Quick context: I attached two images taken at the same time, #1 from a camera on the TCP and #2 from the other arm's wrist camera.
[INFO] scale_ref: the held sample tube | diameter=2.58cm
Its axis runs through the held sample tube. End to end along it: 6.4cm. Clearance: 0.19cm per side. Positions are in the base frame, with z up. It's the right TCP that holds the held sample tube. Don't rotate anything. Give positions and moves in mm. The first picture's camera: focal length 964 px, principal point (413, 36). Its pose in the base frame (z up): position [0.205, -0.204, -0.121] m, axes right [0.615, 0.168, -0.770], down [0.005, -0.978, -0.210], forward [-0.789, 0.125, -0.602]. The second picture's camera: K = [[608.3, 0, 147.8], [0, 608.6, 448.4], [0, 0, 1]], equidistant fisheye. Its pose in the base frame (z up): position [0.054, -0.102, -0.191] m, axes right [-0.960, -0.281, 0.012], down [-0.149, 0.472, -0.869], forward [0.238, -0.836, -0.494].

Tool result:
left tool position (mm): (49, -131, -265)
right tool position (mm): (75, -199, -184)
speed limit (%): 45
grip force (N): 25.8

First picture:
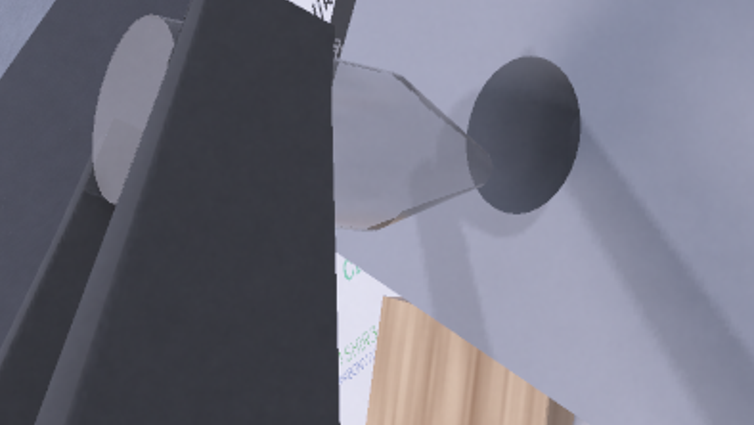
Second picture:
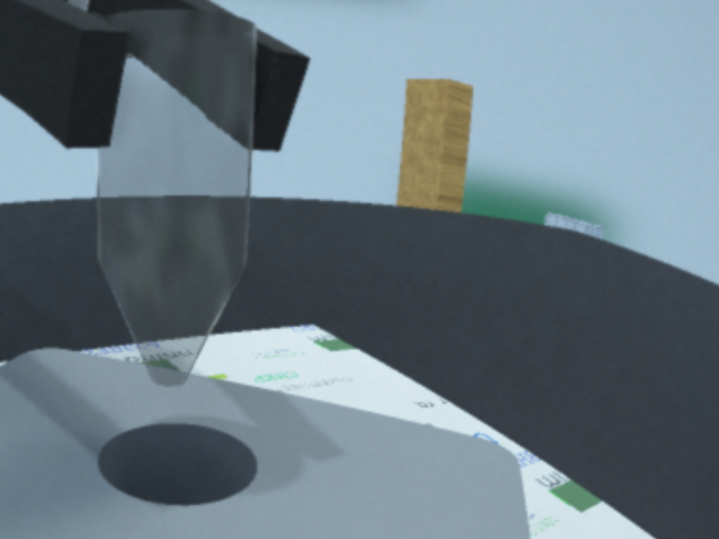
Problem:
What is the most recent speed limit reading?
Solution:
45%
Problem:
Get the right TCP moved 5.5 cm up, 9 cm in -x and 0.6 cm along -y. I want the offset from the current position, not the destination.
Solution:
(-90, -6, 55)
